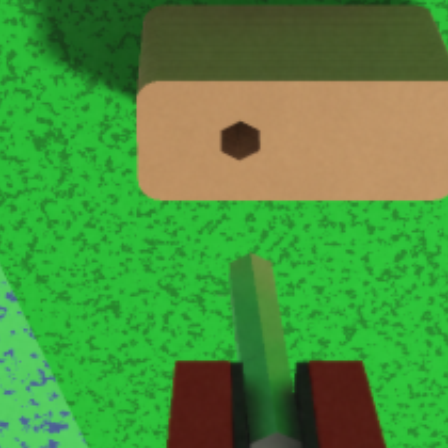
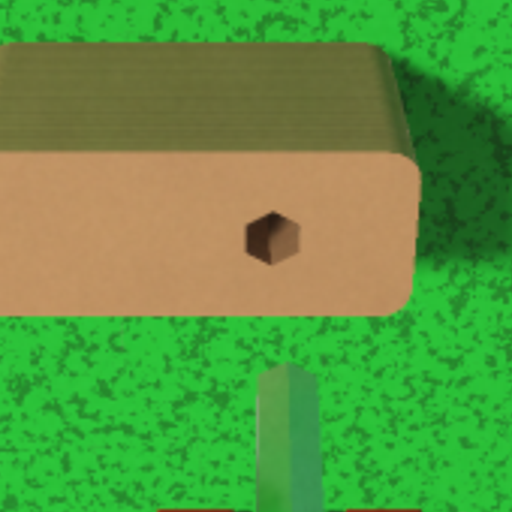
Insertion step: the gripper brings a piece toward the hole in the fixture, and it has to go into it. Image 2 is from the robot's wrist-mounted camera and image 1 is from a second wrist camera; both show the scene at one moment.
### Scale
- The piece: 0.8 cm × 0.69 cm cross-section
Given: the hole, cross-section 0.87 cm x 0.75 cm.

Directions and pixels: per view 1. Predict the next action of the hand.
Swing the piece's back end 2° left, pivoting on its tip. Shift the piece 3 mm toward the camera. Then push it straight in.
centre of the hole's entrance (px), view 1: (240, 141)
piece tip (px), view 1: (249, 272)
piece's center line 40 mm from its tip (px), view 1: (274, 443)
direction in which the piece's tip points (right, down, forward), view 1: [-0.04, -0.52, 0.86]
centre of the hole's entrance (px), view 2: (272, 239)
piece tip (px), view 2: (286, 389)
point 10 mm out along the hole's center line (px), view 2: (276, 277)
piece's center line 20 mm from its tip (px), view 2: (289, 499)
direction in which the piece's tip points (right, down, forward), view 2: [0.04, -0.52, 0.85]
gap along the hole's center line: 40 mm
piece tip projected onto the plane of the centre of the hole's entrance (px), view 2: (271, 221)
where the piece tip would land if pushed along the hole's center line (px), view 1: (241, 153)
